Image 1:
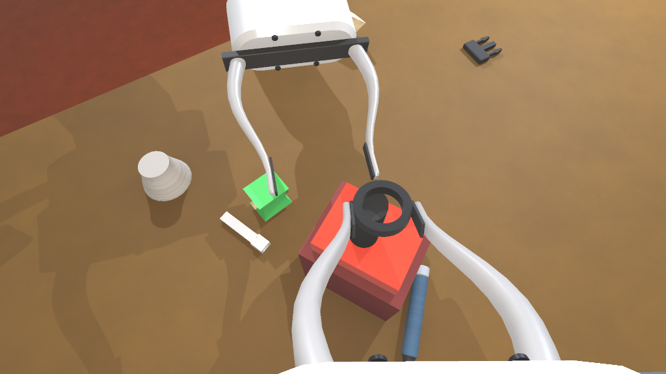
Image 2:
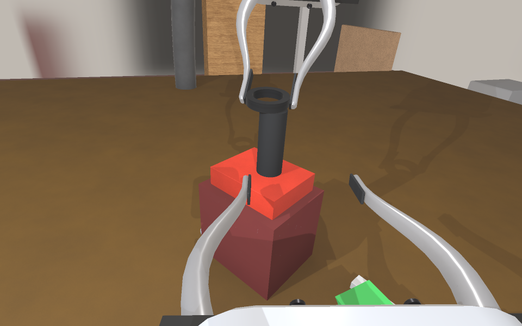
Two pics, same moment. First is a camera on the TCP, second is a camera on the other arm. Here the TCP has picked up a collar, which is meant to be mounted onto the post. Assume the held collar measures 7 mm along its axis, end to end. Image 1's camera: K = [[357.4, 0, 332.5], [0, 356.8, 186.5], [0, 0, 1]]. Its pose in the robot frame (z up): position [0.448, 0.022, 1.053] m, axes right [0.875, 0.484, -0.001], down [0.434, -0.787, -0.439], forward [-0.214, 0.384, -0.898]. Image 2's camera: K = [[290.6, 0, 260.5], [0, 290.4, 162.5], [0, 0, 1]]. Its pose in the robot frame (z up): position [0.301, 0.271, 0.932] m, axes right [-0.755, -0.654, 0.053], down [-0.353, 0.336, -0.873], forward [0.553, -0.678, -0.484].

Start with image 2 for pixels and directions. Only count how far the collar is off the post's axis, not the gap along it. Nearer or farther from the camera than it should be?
farther
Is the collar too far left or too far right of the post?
left
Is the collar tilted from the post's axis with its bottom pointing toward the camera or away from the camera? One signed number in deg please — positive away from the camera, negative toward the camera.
7
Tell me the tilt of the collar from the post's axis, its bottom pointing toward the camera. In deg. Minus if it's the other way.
-7
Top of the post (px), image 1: [370, 204]
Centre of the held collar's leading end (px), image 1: [381, 210]
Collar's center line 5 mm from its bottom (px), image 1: [382, 206]
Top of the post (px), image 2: [273, 109]
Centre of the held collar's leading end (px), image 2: [267, 103]
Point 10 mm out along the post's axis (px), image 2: [274, 96]
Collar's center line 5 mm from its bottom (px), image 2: [267, 97]
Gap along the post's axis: 2.1 mm
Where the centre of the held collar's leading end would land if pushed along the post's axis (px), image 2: [267, 106]
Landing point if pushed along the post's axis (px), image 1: [381, 212]
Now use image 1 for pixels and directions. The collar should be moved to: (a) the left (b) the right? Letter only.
a
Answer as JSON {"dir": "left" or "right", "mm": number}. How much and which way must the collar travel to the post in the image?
{"dir": "left", "mm": 7.0}
